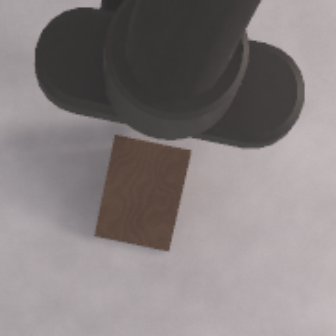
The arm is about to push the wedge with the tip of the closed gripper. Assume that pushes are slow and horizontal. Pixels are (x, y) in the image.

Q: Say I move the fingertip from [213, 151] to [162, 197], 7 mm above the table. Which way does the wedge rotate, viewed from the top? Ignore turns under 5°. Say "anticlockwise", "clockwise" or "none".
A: clockwise
